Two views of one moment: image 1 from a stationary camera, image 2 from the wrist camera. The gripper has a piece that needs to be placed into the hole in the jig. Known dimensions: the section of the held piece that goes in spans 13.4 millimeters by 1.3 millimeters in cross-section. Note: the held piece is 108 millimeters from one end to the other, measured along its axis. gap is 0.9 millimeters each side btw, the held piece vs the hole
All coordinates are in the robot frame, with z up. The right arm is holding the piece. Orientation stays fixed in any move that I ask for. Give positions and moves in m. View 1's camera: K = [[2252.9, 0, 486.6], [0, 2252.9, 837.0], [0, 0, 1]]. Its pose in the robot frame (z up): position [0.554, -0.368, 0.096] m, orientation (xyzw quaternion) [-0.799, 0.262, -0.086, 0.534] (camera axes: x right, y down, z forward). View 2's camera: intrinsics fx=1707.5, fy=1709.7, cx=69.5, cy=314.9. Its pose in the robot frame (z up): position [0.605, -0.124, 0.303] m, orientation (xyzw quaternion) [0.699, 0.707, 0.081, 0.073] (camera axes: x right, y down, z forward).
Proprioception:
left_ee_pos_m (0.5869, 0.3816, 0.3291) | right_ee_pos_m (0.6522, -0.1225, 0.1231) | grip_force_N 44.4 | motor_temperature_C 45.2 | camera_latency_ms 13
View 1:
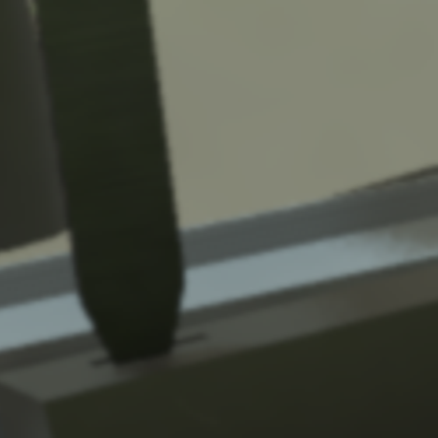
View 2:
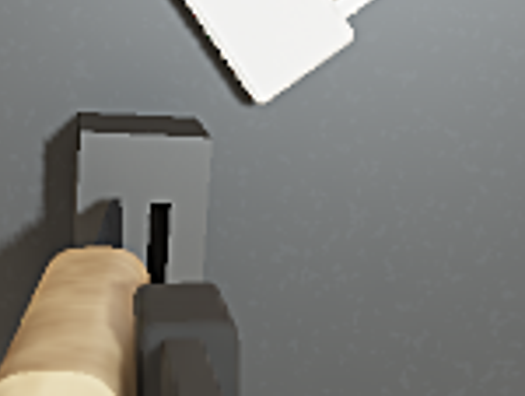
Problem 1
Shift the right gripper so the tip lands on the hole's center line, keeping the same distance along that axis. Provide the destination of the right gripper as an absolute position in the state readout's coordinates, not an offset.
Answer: (0.6555, -0.1166, 0.1231)
